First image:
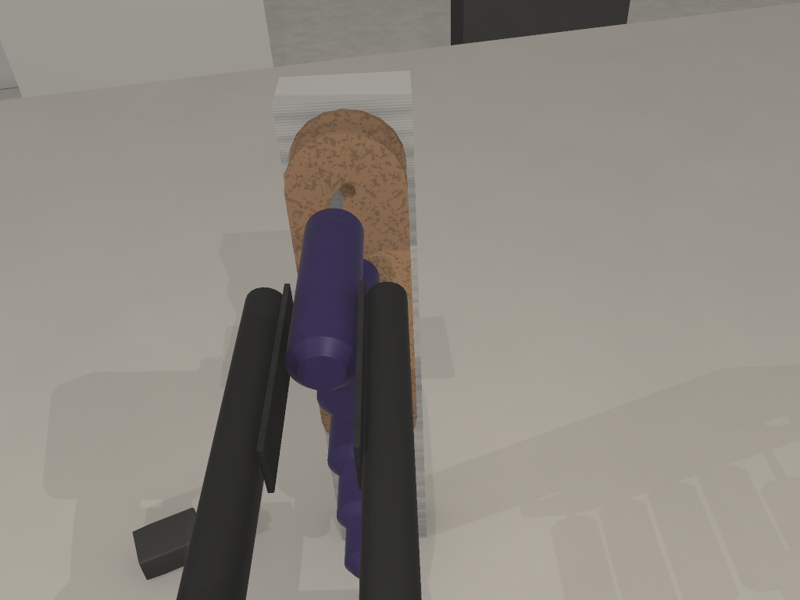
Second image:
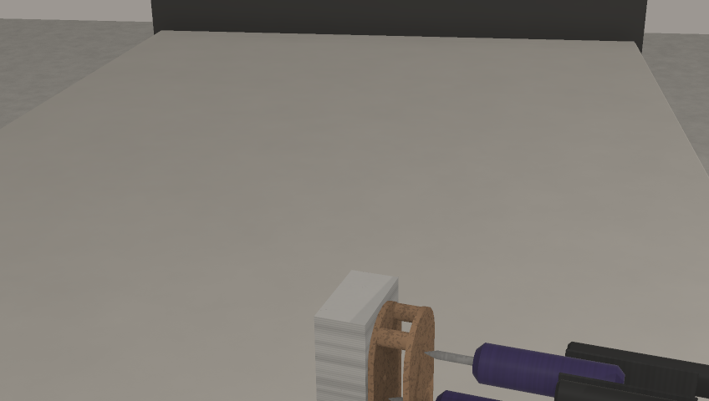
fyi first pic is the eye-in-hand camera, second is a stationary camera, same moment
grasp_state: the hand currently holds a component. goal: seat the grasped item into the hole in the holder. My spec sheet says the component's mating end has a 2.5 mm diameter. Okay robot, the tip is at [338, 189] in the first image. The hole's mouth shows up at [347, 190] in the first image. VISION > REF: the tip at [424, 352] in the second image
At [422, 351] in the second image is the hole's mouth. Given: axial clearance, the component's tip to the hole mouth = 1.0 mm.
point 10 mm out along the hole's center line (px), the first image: [345, 215]
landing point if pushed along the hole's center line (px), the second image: [421, 351]
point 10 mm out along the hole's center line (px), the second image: [457, 357]
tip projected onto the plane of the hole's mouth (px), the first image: [338, 186]
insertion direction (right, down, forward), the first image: [-0.02, -0.63, 0.78]
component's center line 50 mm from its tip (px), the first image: [323, 354]
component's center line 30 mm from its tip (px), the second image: [531, 371]
